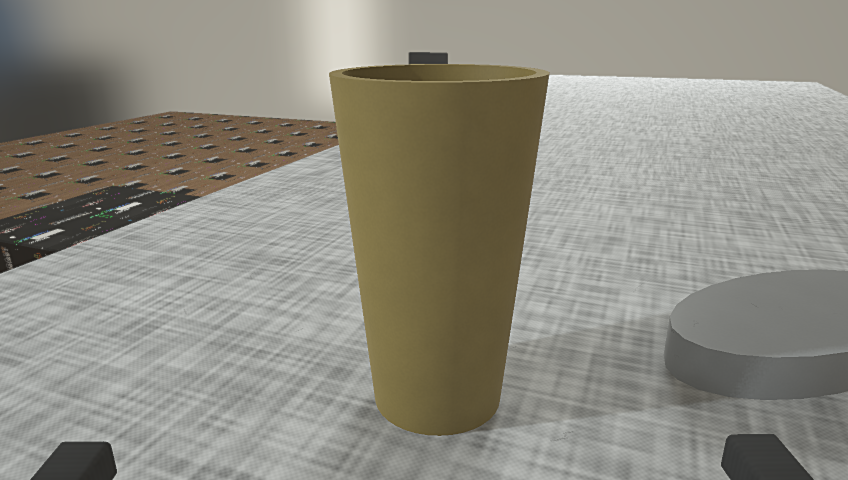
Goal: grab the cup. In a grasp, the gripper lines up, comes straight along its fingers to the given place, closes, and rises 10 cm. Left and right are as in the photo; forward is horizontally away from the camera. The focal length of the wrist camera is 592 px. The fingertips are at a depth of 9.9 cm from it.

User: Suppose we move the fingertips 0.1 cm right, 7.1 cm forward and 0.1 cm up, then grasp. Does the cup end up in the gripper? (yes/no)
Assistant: no

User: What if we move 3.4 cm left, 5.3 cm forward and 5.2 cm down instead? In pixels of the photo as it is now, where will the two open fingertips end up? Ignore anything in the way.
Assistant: (123, 476) and (482, 471)

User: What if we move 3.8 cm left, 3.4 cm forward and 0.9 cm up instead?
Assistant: (11, 312) and (480, 308)

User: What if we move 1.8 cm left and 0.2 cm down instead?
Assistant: (7, 467) and (610, 460)

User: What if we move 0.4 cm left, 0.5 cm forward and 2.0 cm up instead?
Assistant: (81, 334) and (706, 328)

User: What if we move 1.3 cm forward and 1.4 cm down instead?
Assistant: (162, 469) and (677, 463)
